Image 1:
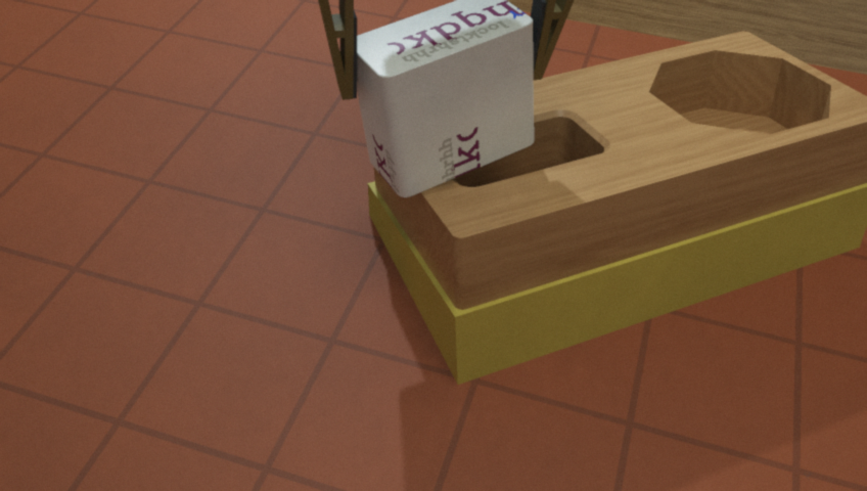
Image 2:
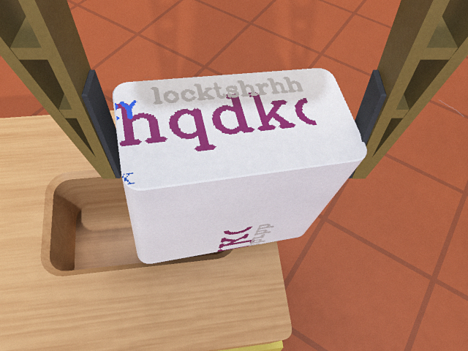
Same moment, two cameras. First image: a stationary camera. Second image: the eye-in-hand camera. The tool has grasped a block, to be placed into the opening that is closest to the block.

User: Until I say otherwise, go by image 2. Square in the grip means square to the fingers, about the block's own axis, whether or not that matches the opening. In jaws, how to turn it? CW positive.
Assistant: +13°

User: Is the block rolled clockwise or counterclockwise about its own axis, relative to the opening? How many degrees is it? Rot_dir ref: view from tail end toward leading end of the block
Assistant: counterclockwise, 6°

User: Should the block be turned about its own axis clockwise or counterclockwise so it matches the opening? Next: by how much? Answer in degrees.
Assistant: clockwise, 6°

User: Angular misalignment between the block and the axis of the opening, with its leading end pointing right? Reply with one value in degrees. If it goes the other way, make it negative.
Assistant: -6

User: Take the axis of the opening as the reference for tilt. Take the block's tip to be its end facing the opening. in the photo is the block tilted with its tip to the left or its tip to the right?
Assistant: left

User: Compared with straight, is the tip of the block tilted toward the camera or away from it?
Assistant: The tip is tilted 4° toward the camera.
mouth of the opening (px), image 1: x=519, y=145
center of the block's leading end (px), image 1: x=451, y=150
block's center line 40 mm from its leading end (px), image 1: x=442, y=52
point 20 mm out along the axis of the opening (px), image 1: x=520, y=96
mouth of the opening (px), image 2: x=140, y=213
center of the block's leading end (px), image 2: x=218, y=209
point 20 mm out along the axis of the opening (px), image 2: x=130, y=190
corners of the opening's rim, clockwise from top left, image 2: x=52, y=178, x=221, y=163, x=233, y=251, x=46, y=271
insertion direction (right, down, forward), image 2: [-0.06, 0.42, 0.91]
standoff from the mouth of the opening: 4 mm
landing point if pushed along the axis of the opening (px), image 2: x=218, y=213
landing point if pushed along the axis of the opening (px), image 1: x=452, y=159

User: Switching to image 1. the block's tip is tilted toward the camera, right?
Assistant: no
